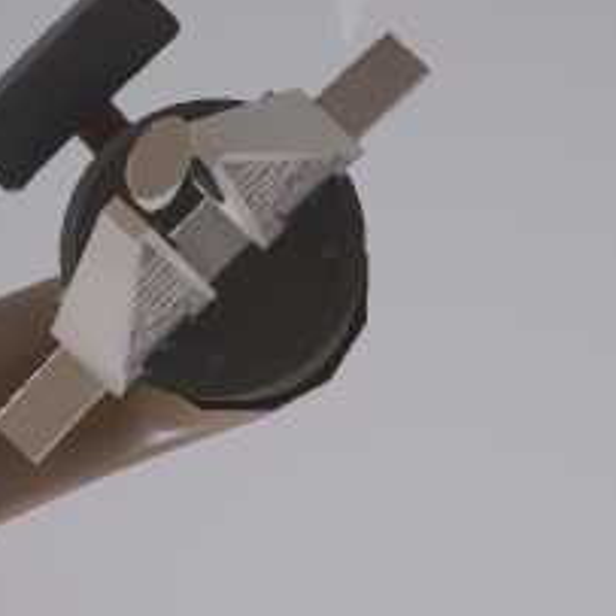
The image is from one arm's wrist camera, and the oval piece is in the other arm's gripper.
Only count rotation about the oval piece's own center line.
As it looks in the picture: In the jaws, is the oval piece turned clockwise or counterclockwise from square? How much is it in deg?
counterclockwise, 16°
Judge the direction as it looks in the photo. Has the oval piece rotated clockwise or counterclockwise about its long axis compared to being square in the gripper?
counterclockwise
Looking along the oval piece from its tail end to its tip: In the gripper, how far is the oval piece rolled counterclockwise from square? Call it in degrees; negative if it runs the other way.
-16
